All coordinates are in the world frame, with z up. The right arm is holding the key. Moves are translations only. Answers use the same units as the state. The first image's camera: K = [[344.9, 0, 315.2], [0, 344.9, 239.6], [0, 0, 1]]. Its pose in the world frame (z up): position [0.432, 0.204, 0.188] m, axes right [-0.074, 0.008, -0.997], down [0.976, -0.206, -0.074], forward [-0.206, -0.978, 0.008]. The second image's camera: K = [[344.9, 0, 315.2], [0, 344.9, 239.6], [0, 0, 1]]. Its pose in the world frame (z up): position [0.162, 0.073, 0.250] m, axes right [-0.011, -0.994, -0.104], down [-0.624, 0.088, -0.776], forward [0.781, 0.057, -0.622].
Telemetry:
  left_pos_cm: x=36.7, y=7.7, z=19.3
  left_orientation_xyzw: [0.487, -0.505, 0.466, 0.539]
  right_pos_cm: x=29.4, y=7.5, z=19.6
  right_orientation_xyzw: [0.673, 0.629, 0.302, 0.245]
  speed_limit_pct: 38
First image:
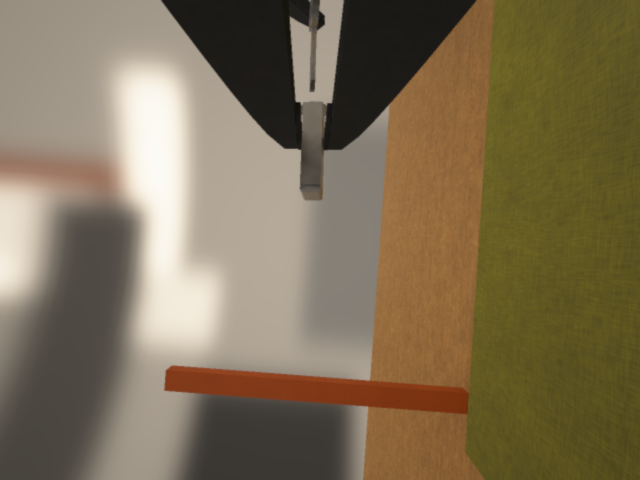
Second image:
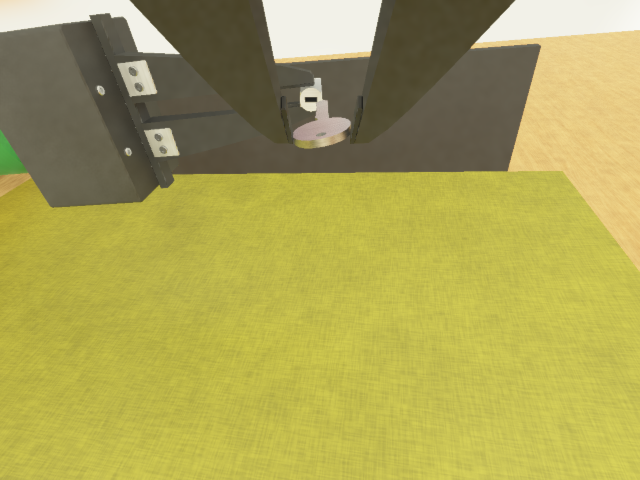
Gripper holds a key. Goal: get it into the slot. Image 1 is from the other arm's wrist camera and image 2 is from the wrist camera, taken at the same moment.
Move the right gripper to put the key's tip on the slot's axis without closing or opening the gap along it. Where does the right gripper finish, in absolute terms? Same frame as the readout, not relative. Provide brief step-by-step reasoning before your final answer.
Now at x=29.4, y=7.5, z=19.6
Move by x=0.0, y=0.6, z=-0.1
x: 29.4 + 0.0 = 29.4
y: 7.5 + 0.6 = 8.1
z: 19.6 - 0.1 = 19.5
Answer: x=29.4, y=8.1, z=19.5
